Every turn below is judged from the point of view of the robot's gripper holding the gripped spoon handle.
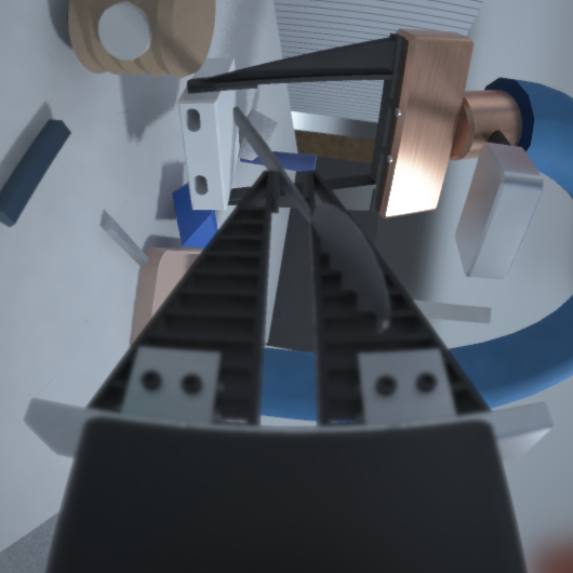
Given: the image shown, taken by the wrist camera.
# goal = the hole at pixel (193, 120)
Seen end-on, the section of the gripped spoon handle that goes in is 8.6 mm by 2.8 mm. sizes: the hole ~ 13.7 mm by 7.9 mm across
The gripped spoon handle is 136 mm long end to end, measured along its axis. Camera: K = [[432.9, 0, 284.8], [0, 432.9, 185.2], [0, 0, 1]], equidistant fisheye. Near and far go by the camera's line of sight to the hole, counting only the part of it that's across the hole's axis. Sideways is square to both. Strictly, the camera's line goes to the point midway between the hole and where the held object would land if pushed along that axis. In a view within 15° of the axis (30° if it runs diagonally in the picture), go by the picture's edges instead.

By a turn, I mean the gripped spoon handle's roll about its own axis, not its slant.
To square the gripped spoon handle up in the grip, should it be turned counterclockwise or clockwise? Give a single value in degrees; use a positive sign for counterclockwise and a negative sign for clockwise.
-0.6
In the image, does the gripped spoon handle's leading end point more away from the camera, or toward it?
away
